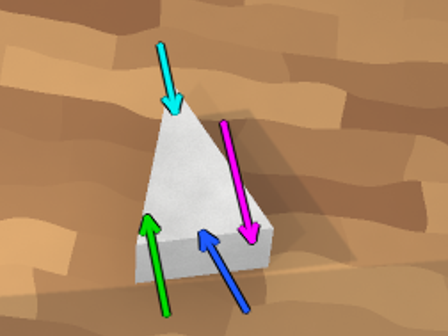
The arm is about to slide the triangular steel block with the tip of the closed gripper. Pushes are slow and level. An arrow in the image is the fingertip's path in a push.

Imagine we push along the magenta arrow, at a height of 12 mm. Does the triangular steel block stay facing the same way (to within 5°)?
No
